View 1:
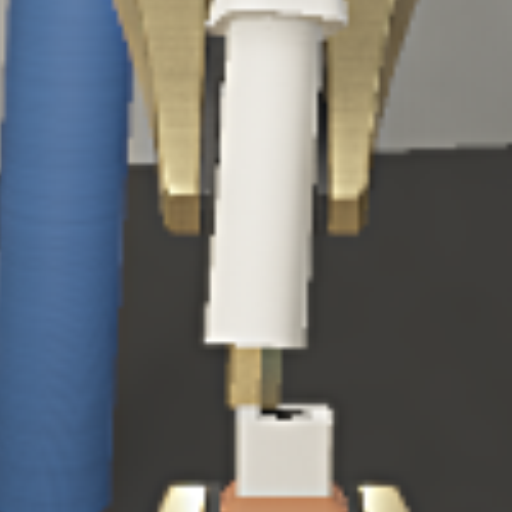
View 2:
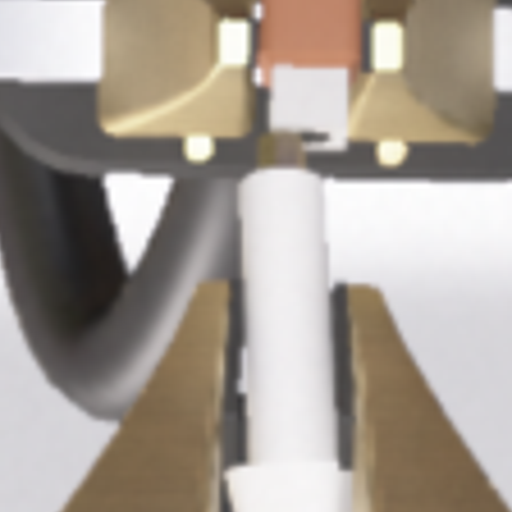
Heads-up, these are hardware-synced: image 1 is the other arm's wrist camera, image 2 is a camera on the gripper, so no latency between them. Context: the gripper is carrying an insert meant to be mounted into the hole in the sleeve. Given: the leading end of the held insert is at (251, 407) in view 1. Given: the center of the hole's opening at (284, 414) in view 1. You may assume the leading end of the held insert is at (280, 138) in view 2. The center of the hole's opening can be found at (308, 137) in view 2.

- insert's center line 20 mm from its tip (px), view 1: (264, 194)
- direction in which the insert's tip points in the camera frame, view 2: [-0.04, -0.87, 0.50]
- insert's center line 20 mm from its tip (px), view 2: (288, 316)

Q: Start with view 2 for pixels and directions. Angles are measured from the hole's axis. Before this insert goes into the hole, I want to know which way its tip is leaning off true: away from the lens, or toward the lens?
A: Away from the lens

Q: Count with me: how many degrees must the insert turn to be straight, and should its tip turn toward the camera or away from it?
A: 7 degrees, toward the camera.

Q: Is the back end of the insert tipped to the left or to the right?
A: right

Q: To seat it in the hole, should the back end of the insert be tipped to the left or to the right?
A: left

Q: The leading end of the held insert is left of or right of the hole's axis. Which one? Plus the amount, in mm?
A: 3.1 mm left
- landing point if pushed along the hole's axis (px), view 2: (280, 134)
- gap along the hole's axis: 0.5 mm
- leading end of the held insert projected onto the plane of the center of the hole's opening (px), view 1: (251, 412)
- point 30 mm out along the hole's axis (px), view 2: (303, 416)

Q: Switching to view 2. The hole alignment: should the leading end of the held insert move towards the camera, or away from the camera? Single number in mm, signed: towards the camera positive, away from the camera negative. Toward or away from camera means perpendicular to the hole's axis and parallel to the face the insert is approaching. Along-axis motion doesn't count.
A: -1.1

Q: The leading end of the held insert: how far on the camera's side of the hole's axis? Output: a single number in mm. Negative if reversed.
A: 1.1
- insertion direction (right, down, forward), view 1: [0.00, 1.00, -0.02]
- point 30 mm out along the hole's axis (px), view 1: (285, 91)
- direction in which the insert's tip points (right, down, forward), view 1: [-0.06, 0.99, -0.14]

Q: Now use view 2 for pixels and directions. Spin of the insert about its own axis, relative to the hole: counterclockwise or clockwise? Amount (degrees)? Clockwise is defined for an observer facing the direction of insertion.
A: Can't tell exactly from this view: probably between 14° clockwise and 31° counterclockwise. I'd look again from closer, or from another side.

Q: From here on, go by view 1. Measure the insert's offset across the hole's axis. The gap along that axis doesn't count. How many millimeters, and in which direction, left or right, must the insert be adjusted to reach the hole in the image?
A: 3.1 mm, right

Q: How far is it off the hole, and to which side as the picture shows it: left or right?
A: 3.1 mm to the left
